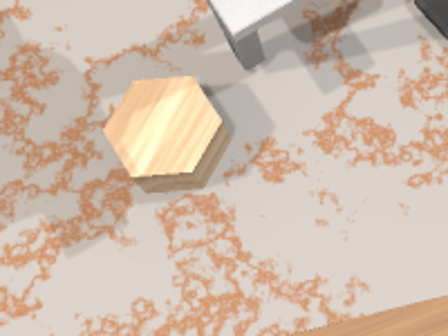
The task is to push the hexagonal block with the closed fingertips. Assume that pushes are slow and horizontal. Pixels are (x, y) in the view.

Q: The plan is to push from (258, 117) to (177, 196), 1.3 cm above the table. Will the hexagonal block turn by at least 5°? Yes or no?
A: Yes
